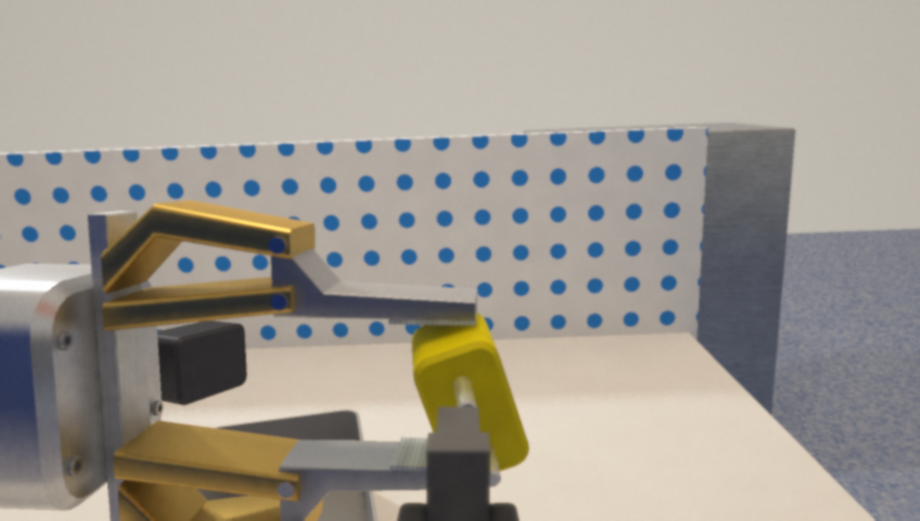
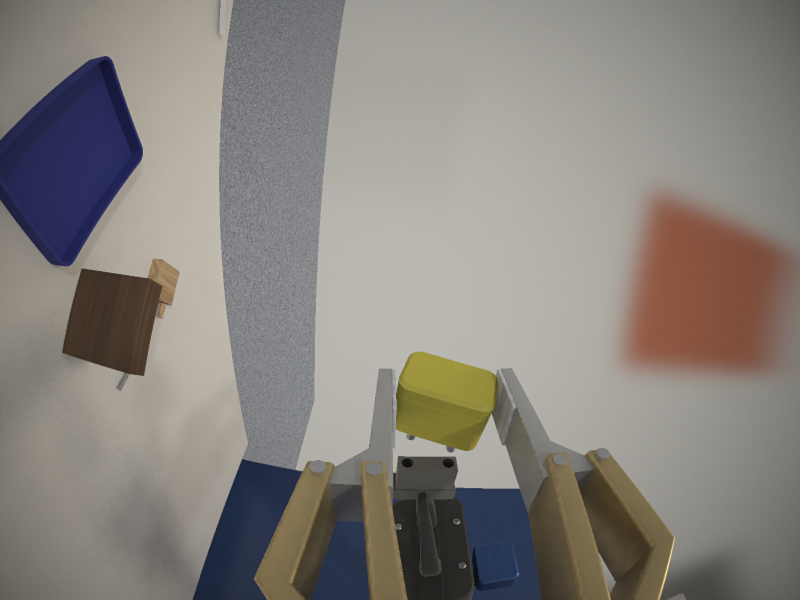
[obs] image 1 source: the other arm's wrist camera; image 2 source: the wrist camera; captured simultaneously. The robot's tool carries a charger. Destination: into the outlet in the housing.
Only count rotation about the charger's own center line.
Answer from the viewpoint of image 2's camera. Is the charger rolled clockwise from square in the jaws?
Yes
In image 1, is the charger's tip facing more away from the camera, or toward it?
Toward
